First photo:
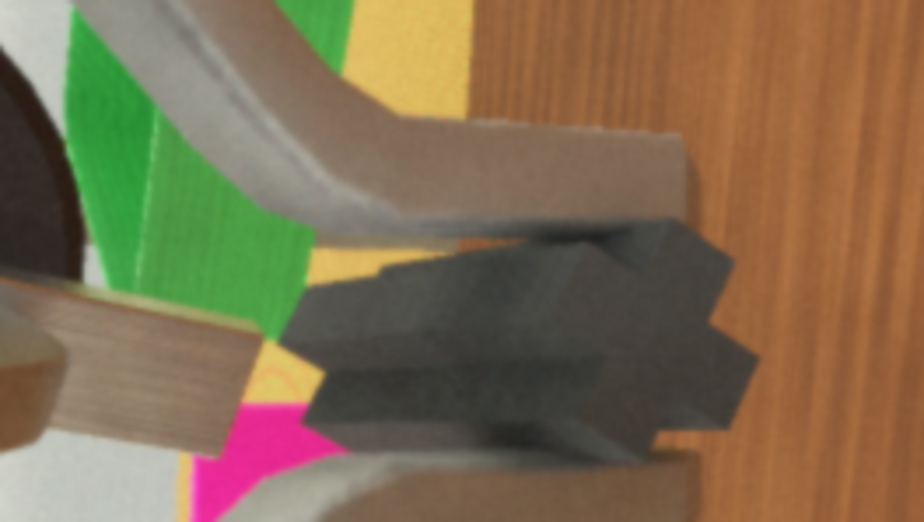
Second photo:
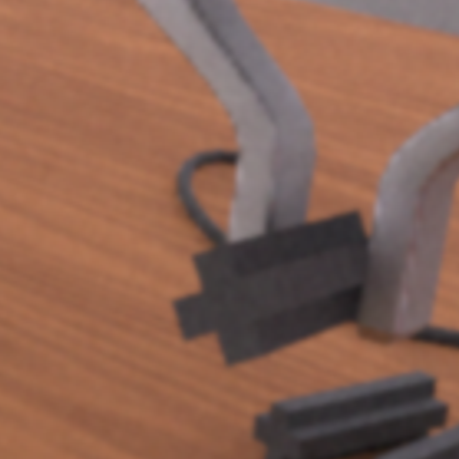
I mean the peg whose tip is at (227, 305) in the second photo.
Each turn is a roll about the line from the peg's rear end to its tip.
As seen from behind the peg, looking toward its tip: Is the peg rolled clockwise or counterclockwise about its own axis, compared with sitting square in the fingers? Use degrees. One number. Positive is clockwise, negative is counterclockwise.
+29
